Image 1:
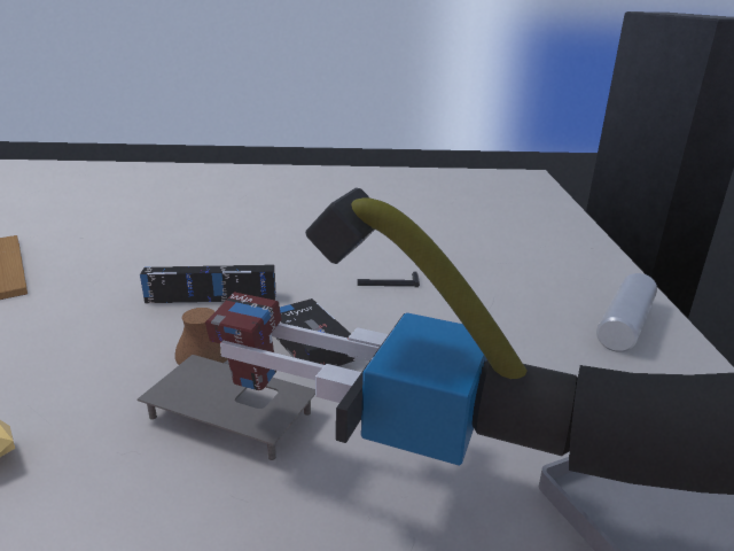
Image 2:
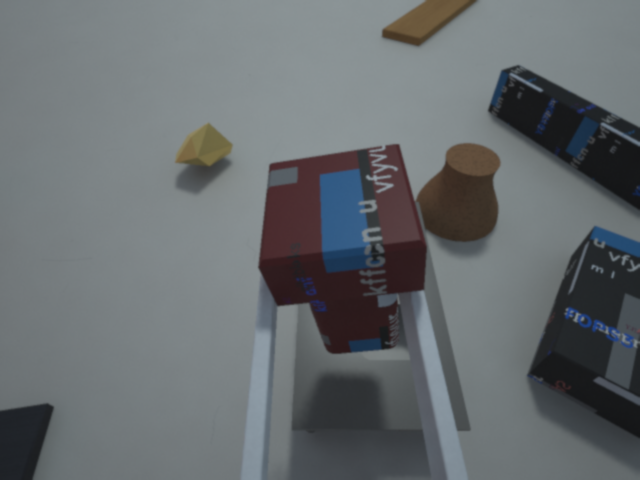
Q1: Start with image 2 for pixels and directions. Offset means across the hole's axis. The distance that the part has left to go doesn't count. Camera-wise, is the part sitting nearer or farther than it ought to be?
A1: nearer
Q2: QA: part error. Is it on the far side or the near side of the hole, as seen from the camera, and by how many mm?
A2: Near side, 13.1 mm
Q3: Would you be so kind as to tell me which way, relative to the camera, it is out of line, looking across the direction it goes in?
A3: Toward the camera
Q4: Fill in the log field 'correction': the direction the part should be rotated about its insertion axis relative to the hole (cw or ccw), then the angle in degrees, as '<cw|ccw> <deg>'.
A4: cw 2
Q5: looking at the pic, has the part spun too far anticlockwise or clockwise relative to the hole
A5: anticlockwise
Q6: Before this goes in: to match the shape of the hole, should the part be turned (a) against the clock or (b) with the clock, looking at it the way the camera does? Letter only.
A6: b
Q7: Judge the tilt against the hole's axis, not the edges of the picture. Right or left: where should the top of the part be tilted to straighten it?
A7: right
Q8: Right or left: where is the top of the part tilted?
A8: left
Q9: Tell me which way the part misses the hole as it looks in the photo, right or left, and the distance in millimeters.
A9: Left, 11.0 millimeters
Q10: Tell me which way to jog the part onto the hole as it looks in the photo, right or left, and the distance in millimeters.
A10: Right, 11.0 millimeters
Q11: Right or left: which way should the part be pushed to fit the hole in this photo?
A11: It should be pushed to the right.
